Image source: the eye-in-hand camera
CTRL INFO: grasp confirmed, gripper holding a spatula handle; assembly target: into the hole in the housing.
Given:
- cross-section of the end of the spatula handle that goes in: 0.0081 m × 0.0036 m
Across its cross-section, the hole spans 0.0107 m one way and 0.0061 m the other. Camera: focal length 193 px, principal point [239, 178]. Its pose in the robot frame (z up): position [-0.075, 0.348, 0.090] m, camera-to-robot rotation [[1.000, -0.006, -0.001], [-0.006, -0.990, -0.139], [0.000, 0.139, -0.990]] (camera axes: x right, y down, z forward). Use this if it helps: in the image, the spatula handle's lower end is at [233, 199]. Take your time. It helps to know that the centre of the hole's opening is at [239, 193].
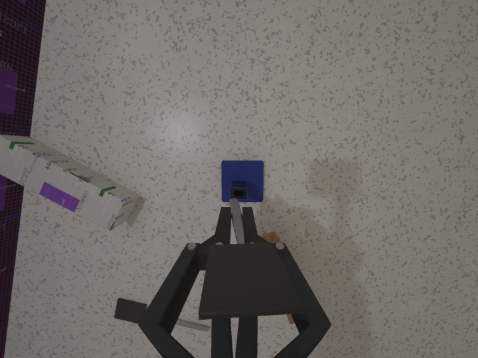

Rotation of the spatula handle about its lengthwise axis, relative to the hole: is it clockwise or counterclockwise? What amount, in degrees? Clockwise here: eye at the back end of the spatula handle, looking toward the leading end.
Unclear from this view: somewhere between 6 degrees clockwise and 24 degrees counterclockwise. I'd look again from closer, or from another side.
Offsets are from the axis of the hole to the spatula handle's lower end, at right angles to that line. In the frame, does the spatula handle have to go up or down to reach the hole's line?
It has to go up in the frame.
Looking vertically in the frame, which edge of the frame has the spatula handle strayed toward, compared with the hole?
The bottom edge
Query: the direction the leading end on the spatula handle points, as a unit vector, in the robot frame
[-0.07, 0.00, -1.00]
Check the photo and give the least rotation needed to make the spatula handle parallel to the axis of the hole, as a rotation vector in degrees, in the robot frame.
[0, -4, 0]
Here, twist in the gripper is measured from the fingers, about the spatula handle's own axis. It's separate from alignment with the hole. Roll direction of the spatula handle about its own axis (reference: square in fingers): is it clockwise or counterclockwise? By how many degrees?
Hard to tell from this view: somewhere between 7 degrees clockwise and 23 degrees counterclockwise. A closer look or another angle would help.
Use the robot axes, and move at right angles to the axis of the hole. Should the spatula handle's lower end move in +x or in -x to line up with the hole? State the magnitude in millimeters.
+x, 5 mm
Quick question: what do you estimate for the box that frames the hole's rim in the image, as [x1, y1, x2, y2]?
[233, 190, 244, 196]
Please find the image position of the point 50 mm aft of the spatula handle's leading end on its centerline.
[236, 216]
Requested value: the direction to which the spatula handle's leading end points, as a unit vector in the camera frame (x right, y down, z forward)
[-0.07, -0.14, 0.99]
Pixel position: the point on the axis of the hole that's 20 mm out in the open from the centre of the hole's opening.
[239, 198]
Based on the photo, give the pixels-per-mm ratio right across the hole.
1.0
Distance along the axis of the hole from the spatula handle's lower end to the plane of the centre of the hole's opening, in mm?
Can't tell exactly from nearly end-on: probably 5 to 25 mm. A look from the side would settle it.
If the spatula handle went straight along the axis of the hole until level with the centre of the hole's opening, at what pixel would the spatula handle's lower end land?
[234, 197]
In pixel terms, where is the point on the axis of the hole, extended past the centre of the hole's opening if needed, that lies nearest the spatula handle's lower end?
[239, 195]
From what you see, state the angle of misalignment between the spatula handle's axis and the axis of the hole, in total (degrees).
4 degrees
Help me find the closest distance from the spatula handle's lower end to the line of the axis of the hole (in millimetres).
7 mm
